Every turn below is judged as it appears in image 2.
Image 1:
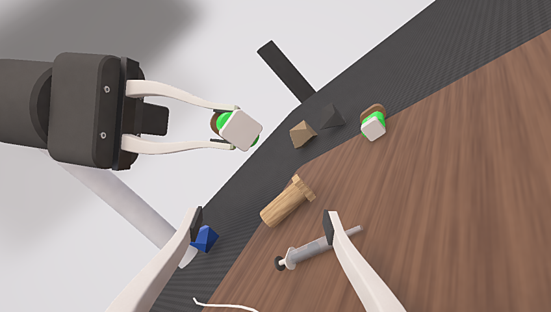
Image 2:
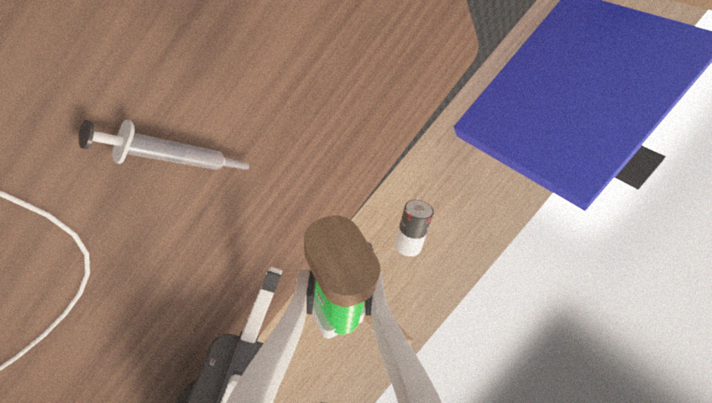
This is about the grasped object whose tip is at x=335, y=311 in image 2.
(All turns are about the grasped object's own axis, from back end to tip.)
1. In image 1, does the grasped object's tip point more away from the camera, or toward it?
Toward
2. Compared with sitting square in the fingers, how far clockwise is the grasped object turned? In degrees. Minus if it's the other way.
-29
